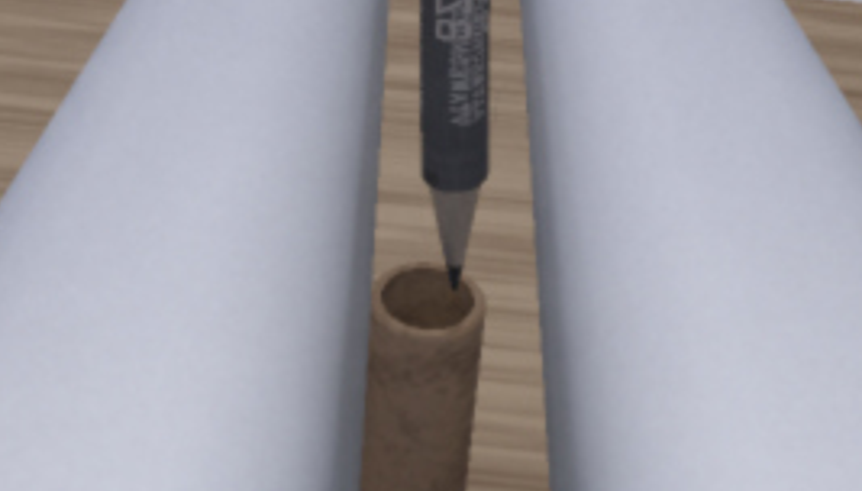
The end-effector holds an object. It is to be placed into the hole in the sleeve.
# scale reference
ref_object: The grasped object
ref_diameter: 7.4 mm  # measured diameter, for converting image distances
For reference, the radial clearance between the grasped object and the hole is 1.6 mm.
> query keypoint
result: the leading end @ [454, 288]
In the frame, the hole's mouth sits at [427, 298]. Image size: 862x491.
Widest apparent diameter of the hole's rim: 93 px
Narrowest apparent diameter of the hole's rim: 61 px
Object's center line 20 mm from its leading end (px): [454, 140]
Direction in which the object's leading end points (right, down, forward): [0.00, 0.92, 0.39]
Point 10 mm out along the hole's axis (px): [434, 226]
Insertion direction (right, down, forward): [-0.08, 0.92, 0.39]
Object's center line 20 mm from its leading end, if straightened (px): [469, 140]
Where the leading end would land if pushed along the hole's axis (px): [453, 300]
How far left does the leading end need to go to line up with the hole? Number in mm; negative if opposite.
2.9
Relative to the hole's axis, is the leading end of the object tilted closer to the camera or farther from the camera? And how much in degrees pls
0.3° farther
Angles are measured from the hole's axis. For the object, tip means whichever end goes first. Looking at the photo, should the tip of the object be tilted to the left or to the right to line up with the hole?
To the left.
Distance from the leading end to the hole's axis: 2.9 mm
